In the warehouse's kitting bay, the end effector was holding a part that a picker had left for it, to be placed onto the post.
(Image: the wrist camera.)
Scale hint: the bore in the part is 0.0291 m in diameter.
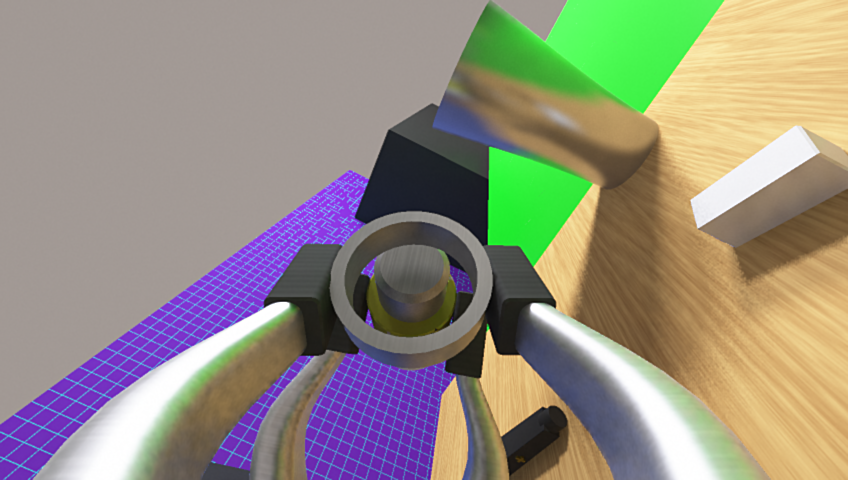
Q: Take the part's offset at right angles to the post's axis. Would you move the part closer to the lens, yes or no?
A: No
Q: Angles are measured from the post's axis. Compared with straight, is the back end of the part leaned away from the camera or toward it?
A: Away from the camera
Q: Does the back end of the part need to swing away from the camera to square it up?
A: No
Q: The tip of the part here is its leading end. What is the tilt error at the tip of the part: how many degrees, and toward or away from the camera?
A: 3° toward the camera
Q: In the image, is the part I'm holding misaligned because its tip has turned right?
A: Yes
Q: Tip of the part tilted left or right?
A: Right
